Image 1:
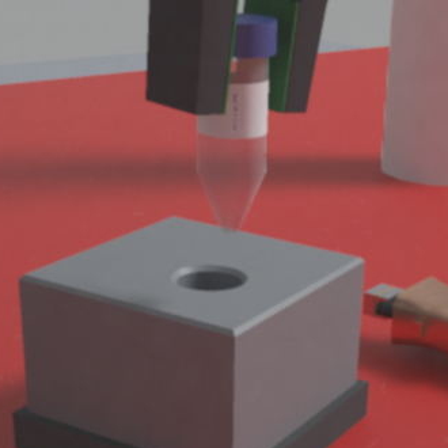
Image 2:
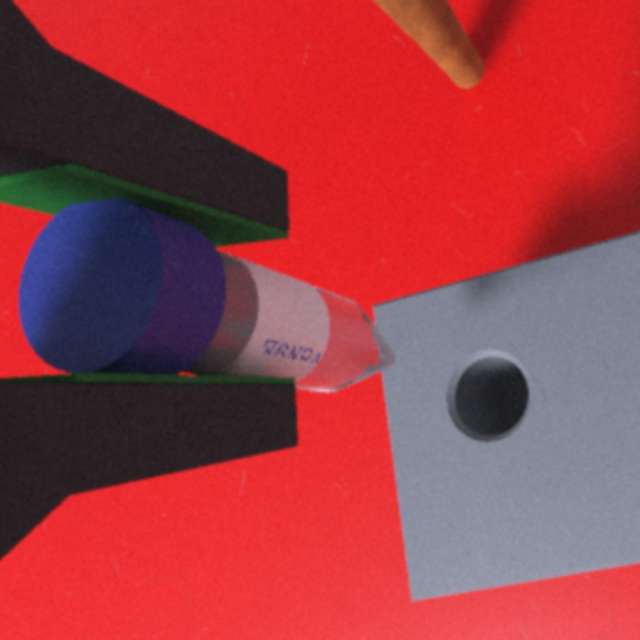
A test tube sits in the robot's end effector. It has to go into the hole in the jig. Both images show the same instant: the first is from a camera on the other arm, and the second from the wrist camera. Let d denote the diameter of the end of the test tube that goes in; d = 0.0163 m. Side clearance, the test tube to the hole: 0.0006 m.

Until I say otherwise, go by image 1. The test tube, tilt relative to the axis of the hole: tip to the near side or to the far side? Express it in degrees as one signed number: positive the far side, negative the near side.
0
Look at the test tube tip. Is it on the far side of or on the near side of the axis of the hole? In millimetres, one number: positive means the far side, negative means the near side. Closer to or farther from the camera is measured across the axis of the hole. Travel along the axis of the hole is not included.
-13.2
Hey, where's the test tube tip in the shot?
[230, 230]
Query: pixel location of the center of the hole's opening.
[209, 277]
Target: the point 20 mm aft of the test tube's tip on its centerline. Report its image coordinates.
[231, 149]
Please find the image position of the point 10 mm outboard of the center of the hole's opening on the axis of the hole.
[209, 241]
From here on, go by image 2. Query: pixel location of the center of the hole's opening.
[488, 395]
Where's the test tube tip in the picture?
[386, 357]
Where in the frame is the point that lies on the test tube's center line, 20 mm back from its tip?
[305, 337]
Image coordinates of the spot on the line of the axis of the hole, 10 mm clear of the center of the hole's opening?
[465, 390]
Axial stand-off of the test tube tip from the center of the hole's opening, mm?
17.1 mm
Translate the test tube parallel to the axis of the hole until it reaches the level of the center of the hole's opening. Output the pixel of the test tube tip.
[435, 370]
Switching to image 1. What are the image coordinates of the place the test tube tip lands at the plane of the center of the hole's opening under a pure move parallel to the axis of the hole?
[229, 295]
